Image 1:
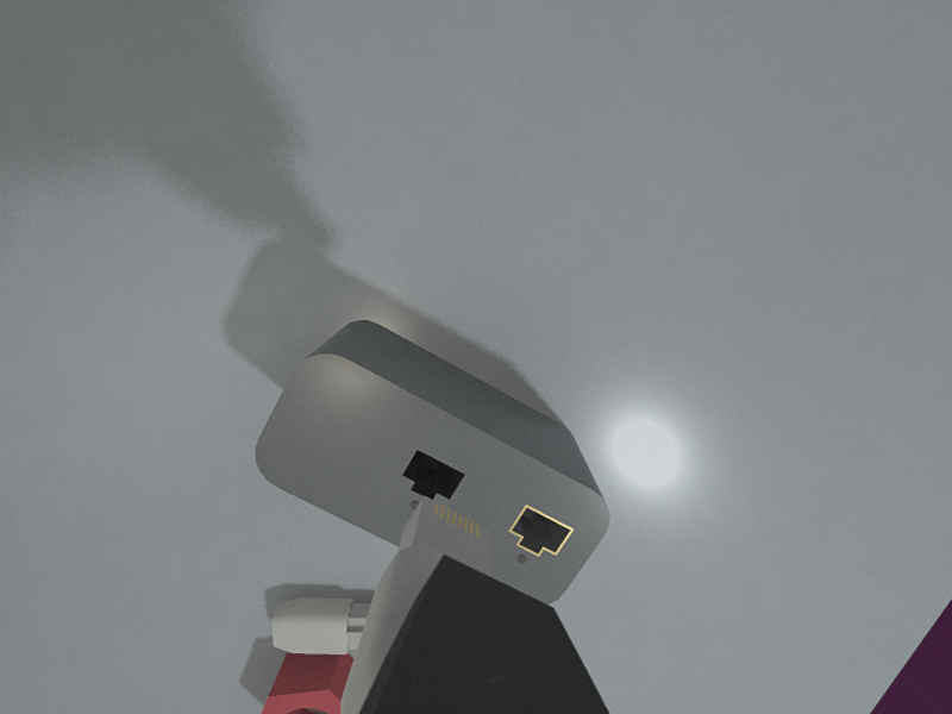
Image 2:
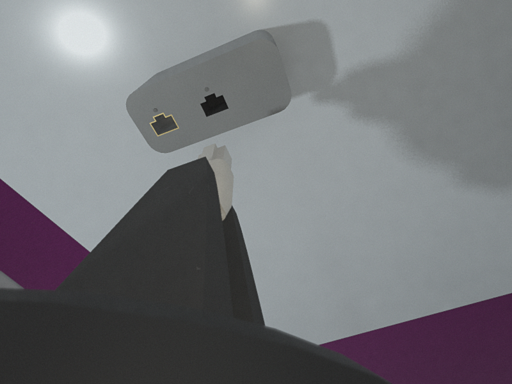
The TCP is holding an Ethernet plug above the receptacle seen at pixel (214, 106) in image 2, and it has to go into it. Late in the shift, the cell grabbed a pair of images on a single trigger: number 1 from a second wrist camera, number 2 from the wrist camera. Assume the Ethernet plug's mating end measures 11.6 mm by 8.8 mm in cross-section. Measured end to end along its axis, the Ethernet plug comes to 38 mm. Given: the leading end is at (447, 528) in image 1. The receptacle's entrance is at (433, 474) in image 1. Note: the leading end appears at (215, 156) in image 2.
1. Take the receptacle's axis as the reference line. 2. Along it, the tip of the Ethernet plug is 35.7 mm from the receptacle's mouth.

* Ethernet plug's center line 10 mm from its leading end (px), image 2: (213, 168)
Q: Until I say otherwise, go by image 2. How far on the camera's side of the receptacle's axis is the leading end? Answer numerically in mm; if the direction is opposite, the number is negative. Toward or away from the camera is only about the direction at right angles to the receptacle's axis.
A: -7.2
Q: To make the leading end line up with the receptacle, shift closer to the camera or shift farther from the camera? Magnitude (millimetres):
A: 7.2 mm closer
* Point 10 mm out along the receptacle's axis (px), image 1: (430, 497)
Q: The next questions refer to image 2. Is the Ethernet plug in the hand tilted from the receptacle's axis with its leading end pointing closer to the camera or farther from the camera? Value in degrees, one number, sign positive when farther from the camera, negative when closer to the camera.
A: 2
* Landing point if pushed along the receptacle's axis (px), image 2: (223, 123)
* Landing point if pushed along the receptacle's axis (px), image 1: (453, 438)
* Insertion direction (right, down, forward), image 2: [0.00, -0.56, 0.83]
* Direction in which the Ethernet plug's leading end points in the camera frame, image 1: [0.02, -0.23, 0.97]
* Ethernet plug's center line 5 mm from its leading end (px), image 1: (444, 547)
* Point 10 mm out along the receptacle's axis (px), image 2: (211, 113)
